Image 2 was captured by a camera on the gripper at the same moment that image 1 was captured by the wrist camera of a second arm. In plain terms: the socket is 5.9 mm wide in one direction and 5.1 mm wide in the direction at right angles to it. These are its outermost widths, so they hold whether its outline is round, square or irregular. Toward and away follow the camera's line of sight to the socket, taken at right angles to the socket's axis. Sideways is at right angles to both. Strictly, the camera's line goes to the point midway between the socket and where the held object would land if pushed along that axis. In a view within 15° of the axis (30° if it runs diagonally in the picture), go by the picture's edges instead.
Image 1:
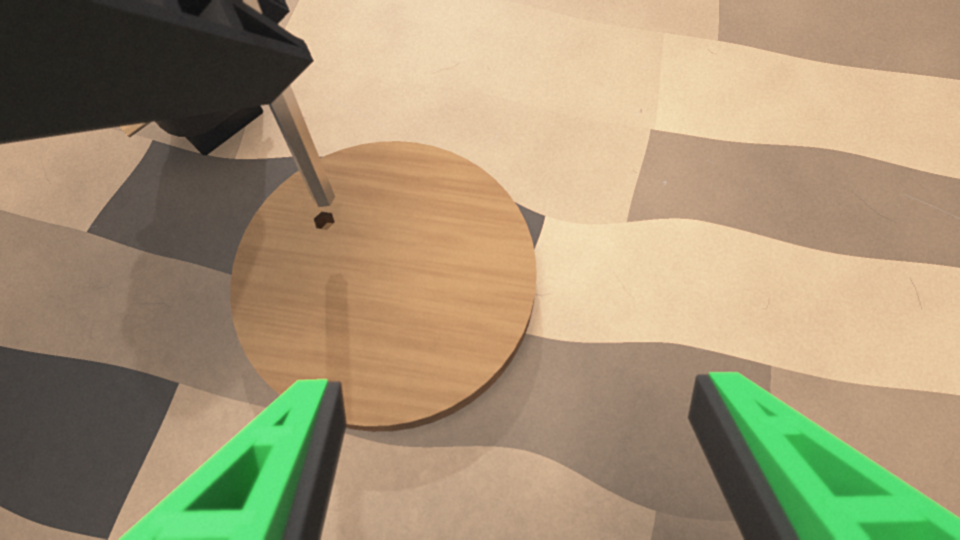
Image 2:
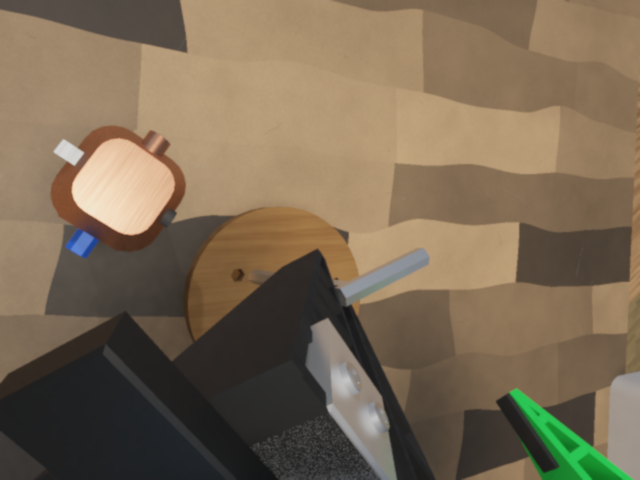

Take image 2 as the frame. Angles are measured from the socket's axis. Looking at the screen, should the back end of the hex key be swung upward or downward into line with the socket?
downward
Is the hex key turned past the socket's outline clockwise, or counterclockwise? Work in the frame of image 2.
counterclockwise
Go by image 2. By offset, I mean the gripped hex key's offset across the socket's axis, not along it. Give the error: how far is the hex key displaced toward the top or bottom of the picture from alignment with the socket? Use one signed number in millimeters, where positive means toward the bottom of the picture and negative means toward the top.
-1.6 mm
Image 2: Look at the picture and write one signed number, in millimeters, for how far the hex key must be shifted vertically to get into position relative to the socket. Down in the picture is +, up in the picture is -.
+1.6 mm
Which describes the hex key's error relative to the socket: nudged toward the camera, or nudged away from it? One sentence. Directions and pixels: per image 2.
It's nudged away from the camera.
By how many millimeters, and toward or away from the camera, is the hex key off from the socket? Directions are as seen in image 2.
2.6 mm away from the camera.
